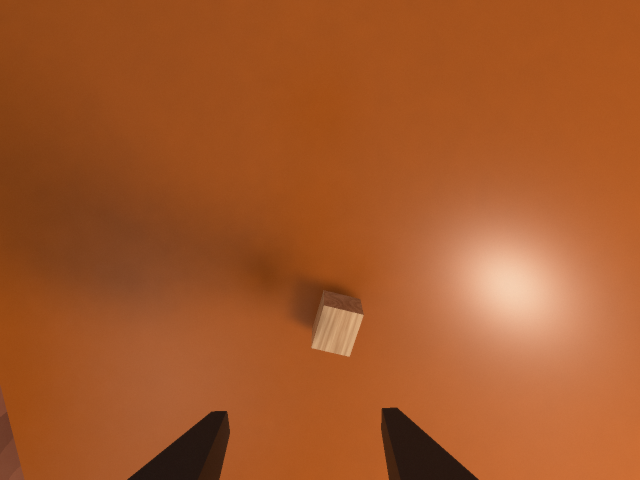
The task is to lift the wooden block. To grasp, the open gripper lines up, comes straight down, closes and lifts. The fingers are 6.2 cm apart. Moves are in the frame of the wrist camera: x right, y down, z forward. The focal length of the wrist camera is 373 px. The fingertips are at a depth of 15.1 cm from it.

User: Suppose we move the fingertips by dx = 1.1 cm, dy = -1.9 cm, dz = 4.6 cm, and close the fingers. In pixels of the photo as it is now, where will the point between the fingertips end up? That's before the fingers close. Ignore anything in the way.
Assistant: [329, 342]

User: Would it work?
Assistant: Yes
